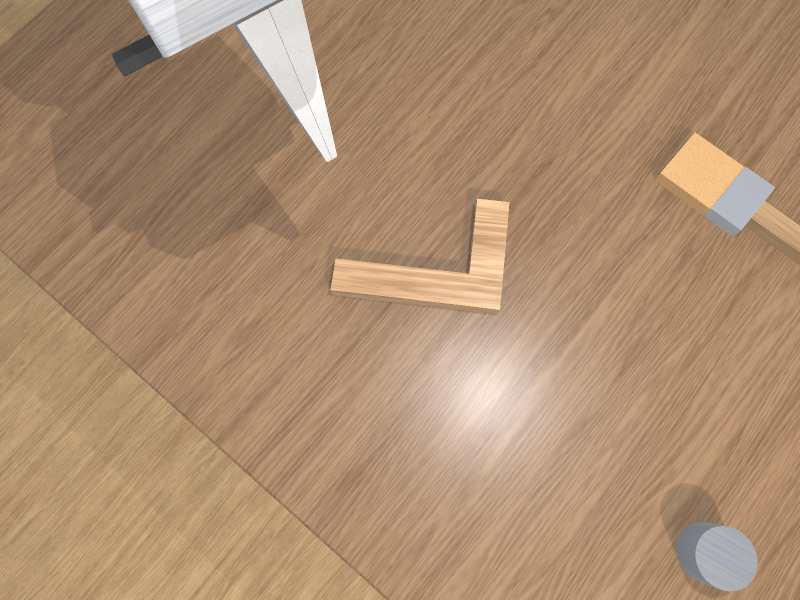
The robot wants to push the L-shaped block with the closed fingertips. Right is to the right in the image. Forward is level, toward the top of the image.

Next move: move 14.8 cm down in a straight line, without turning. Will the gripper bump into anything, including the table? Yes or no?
Yes
